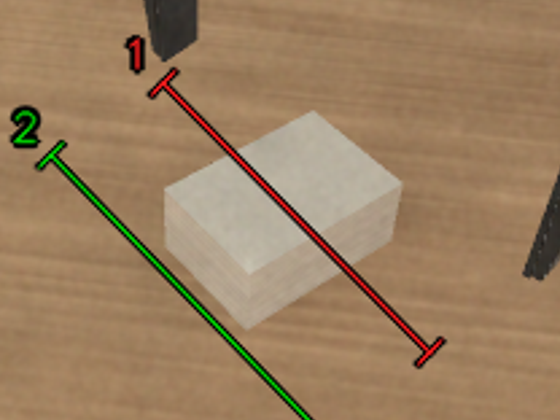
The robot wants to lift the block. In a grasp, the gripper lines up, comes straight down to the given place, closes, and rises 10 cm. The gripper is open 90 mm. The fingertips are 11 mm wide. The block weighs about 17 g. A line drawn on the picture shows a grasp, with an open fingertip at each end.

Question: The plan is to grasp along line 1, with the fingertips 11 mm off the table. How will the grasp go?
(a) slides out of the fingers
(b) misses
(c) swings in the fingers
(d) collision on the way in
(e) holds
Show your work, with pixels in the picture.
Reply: Open fingertips: [163, 83] and [429, 352]
Way in: clear.
The fingers overlap it by 6 mm from their tips.
Width at the pads: 27 mm
Once gripped, the pads press on it head-on.
Weight: about 17 g
Center of mass: [281, 215], 1 mm horizontally from the middle of where it's gripped
The pads can hold that.
Answer: e
